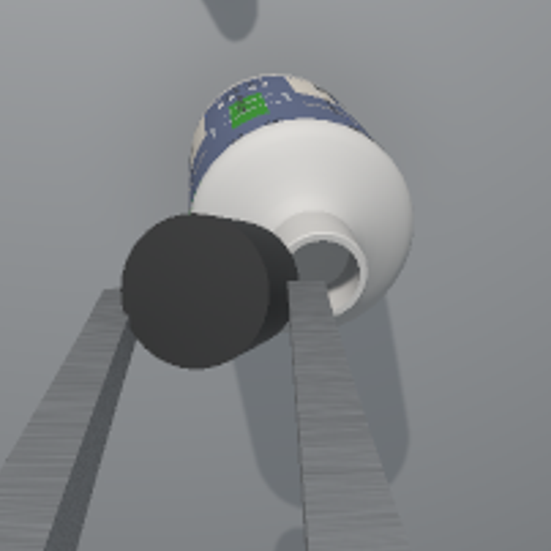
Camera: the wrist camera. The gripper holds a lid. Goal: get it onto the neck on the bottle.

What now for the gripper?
Swing the lid's tail end 11 degrees right and 27 degrees away from the camera, pivoting on its leading end. Shift the lid 18 mm right and 7 mm away from the camera. Then push it straight on.
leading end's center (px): [236, 284]
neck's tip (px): [320, 277]
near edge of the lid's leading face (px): [226, 221]
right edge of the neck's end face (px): [365, 266]
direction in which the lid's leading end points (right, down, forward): [0.21, -0.04, 0.98]
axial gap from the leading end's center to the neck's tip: 8 mm
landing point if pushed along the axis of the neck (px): [234, 269]
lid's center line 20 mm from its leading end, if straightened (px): [242, 330]
